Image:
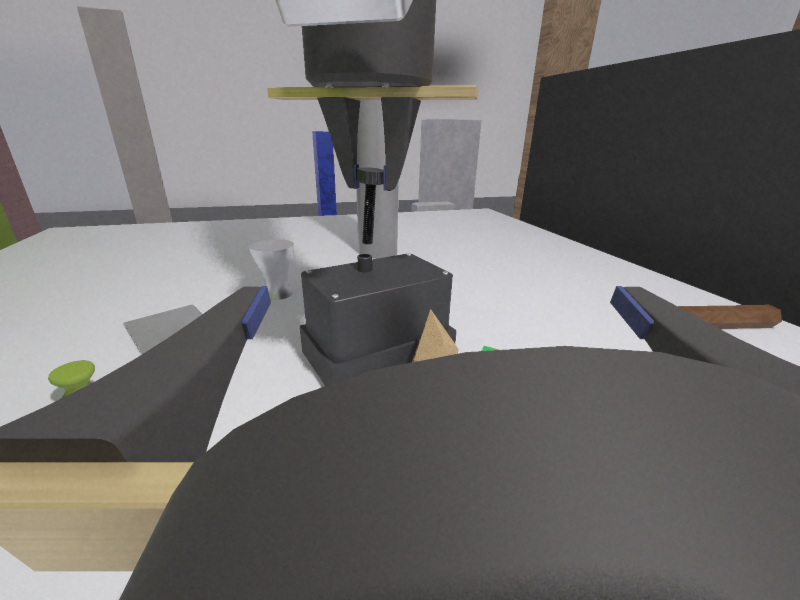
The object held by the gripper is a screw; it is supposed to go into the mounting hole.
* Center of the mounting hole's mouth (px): [364, 255]
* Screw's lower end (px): [367, 243]
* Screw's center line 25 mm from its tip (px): [369, 208]
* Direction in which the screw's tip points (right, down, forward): [-0.09, 0.89, 0.45]
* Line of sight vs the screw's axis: 71.3°
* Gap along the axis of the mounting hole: 10 mm
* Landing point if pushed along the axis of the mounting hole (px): [367, 256]
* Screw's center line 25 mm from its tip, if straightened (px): [366, 208]

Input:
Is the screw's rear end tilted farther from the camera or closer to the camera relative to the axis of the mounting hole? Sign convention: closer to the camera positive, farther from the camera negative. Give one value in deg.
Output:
+2.8

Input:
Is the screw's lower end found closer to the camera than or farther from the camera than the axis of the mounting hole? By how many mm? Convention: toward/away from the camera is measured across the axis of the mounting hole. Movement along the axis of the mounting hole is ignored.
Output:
Hard to tell from this view: probably between 10 mm closer and 1 mm farther. I'd look again from closer, or from another side.

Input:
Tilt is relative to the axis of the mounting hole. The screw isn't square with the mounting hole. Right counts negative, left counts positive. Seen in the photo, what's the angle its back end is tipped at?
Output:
-4.2°

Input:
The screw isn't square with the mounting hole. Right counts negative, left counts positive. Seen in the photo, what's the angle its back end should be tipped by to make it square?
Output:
4.2°
